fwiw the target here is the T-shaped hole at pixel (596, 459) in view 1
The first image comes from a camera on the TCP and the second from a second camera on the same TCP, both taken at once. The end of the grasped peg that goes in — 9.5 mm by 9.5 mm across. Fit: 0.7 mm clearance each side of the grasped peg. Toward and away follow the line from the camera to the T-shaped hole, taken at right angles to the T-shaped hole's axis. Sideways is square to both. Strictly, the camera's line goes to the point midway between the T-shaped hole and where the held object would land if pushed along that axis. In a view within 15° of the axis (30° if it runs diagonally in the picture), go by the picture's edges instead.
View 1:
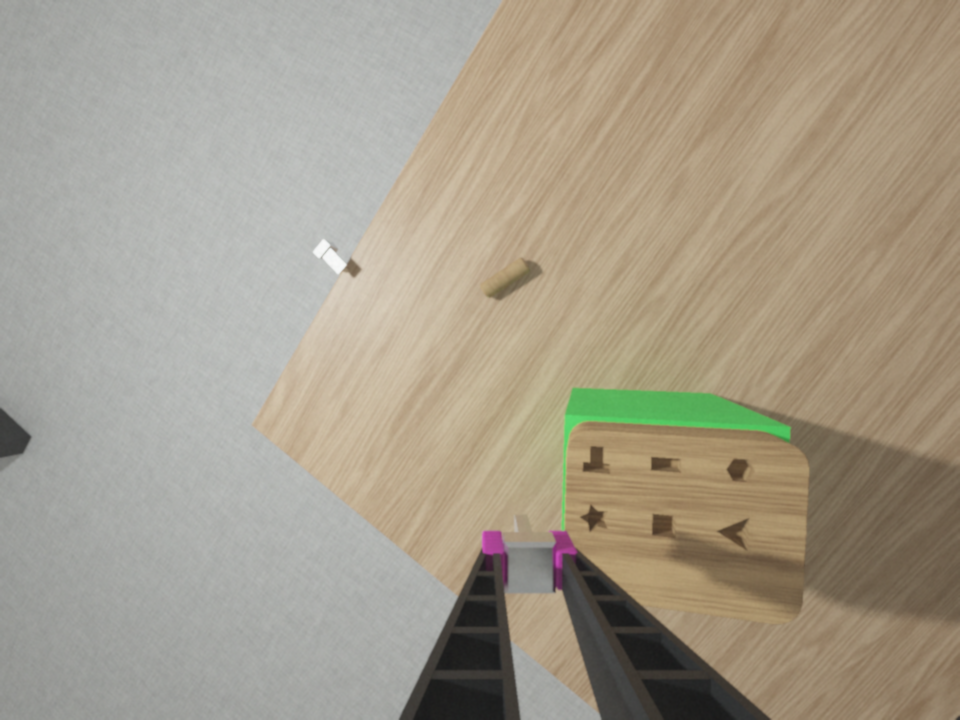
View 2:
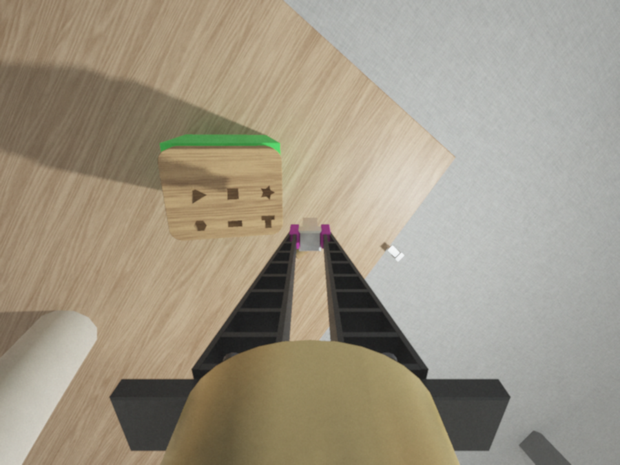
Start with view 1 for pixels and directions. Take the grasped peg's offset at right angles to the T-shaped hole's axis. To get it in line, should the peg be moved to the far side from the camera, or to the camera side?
To the camera side, 15 mm.
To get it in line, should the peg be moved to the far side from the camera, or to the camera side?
To the camera side, 15 mm.
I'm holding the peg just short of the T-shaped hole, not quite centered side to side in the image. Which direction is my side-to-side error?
Leftward.
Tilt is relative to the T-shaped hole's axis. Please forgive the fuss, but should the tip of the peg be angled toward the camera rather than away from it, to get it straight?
Yes
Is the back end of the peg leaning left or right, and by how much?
Right, 12.7°
